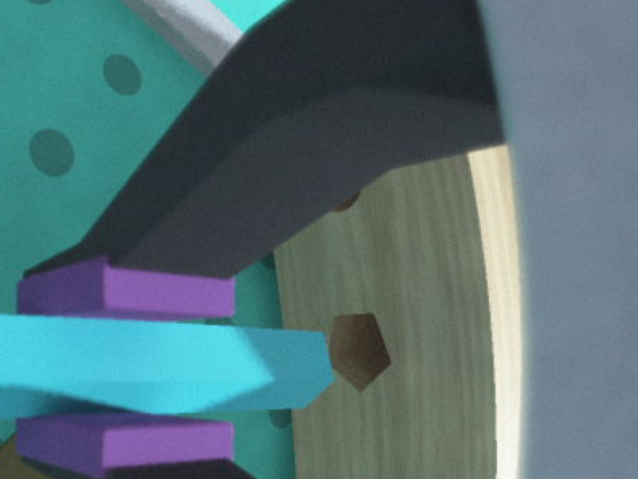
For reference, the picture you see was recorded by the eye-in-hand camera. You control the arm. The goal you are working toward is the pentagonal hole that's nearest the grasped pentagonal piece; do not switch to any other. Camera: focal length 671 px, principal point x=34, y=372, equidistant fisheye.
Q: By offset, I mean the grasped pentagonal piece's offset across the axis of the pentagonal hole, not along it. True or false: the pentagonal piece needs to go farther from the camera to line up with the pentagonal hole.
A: True

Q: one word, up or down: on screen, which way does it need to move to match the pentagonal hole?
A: up

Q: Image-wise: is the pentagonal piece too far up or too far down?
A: Too far down

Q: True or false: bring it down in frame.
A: False

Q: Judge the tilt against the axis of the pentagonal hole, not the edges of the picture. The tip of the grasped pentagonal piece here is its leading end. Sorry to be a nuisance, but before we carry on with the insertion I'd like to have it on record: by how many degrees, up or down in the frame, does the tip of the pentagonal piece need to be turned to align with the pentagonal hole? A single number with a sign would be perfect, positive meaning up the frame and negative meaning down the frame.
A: +9°

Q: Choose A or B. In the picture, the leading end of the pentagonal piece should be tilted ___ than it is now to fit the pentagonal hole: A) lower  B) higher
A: B

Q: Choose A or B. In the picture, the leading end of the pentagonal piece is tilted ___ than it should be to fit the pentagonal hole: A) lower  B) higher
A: A
